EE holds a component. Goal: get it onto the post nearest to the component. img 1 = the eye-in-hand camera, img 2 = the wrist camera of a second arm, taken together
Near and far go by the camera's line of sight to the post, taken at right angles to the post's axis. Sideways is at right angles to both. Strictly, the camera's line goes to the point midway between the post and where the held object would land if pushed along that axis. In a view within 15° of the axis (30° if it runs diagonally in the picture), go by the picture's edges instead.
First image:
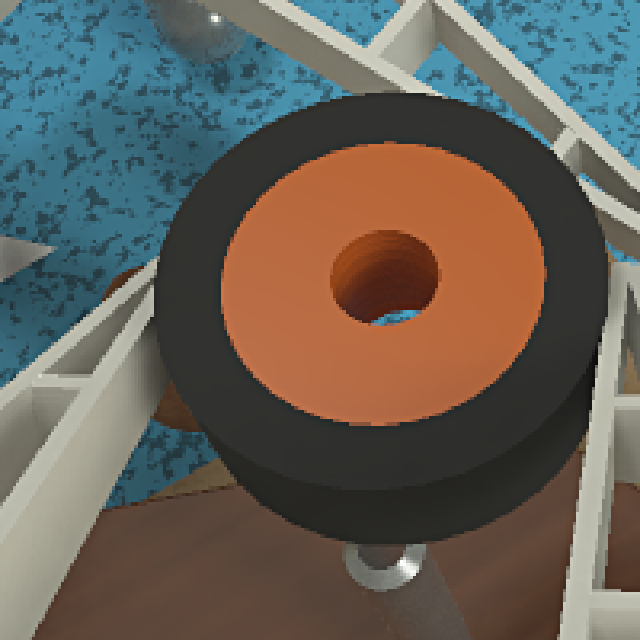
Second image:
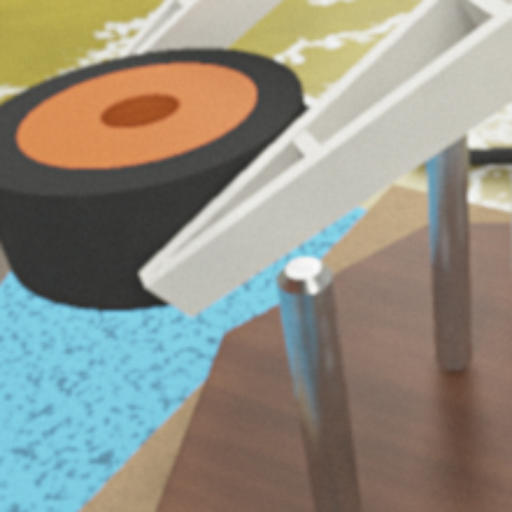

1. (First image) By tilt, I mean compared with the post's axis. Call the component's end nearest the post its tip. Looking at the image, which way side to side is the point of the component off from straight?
Left
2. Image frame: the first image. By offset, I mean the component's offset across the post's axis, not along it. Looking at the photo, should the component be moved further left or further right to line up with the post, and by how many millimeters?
Further left, 10 mm
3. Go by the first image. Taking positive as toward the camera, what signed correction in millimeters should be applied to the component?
+13 mm
